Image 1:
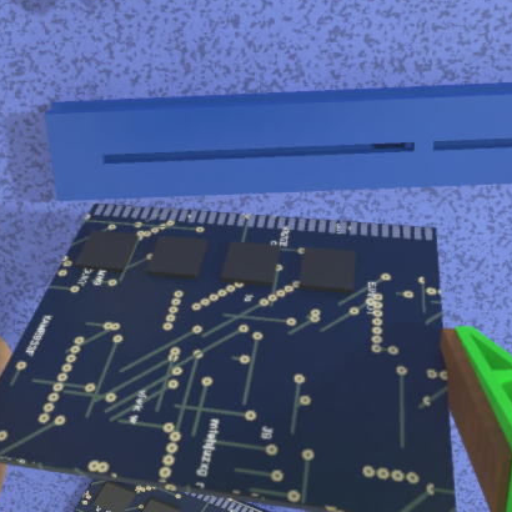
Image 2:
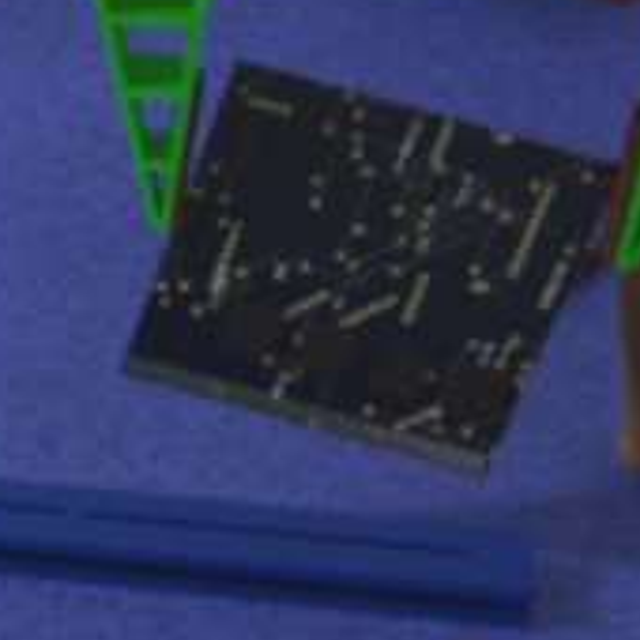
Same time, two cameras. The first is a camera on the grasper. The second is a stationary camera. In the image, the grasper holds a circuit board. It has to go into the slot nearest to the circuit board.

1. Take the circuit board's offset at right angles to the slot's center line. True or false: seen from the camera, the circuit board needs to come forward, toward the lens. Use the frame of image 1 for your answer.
True
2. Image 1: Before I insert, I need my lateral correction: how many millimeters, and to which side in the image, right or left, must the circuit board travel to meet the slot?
1 mm, right
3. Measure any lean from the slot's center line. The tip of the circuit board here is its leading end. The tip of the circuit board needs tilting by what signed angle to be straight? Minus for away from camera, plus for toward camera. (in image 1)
-10.5°
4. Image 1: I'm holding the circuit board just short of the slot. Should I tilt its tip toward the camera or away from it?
Away from the camera.
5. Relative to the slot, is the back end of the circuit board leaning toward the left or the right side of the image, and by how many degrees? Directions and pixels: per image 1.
Toward the left side, 11.9 degrees
